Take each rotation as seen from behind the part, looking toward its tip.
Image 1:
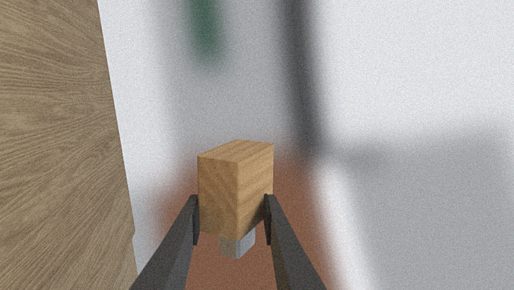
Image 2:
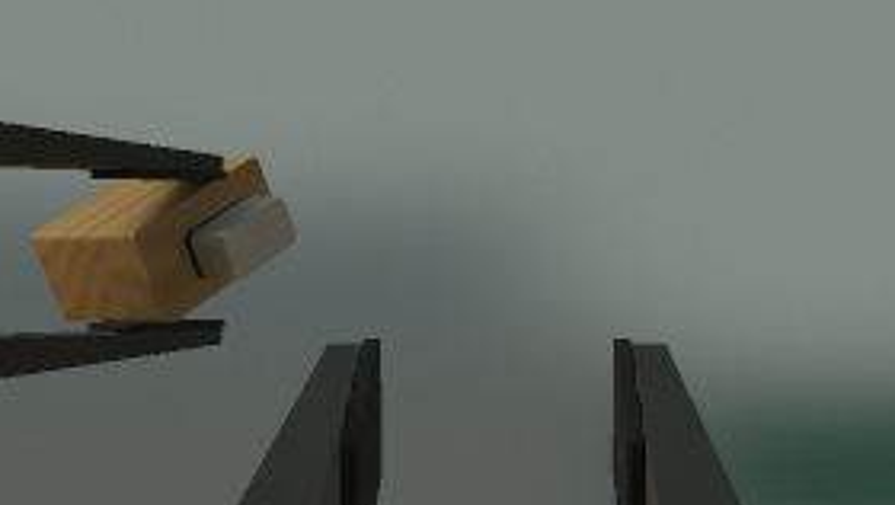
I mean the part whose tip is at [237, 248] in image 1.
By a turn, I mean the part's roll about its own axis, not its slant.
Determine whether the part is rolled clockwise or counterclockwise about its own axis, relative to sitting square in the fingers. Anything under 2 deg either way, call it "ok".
clockwise
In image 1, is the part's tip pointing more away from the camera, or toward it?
away
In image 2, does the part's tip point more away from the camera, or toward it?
toward
